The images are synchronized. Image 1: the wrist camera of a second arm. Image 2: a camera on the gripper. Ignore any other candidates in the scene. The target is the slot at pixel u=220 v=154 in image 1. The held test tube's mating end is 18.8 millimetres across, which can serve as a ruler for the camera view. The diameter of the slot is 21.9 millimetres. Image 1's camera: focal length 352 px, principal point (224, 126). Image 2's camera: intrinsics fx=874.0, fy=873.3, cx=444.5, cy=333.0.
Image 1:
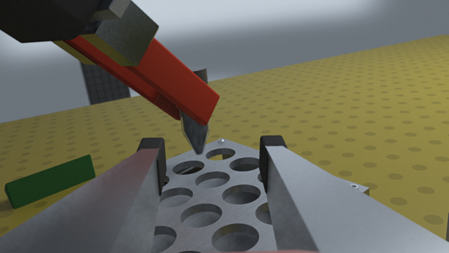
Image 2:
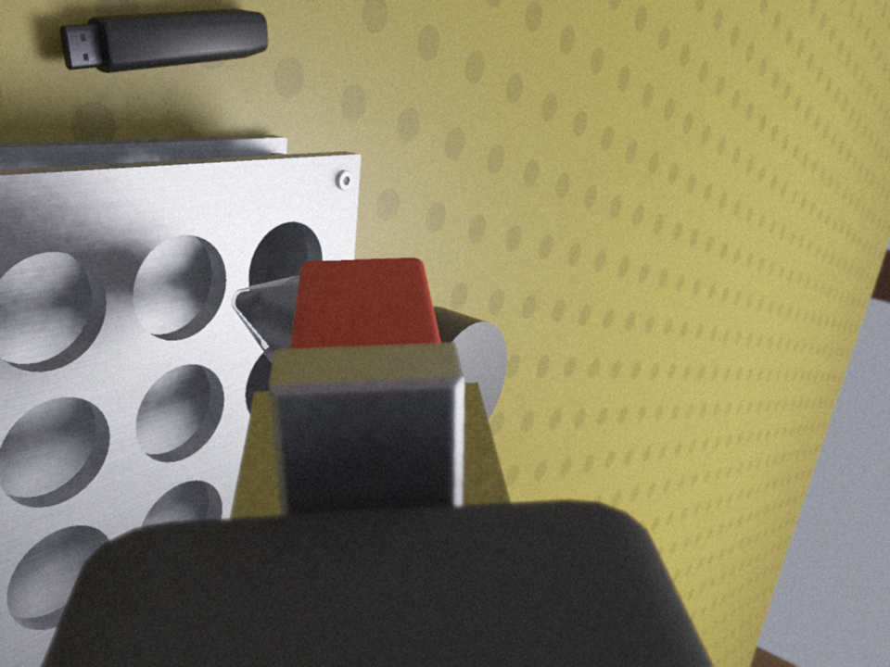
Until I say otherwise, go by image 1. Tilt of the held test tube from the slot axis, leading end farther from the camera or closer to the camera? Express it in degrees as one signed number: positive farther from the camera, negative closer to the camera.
-1
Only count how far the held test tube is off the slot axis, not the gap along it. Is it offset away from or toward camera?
Toward
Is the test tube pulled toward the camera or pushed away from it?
pulled
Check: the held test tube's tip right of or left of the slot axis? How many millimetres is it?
15 mm left
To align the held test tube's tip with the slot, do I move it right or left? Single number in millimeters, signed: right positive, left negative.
15
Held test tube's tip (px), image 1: (199, 154)
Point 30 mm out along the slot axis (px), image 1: (215, 114)
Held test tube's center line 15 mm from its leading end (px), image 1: (196, 133)
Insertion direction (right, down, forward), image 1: [0.12, 0.94, 0.32]
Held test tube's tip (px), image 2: (239, 299)
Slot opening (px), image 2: (287, 269)
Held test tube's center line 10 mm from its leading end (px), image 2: (273, 312)
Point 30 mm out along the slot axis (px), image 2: (386, 304)
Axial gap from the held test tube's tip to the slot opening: 7 mm
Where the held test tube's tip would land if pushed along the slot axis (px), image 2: (218, 291)
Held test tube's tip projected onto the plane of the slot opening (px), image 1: (200, 163)
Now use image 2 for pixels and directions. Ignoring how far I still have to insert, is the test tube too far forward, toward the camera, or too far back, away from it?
It's too far forward.
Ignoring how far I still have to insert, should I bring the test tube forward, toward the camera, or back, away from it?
I should bring it back.
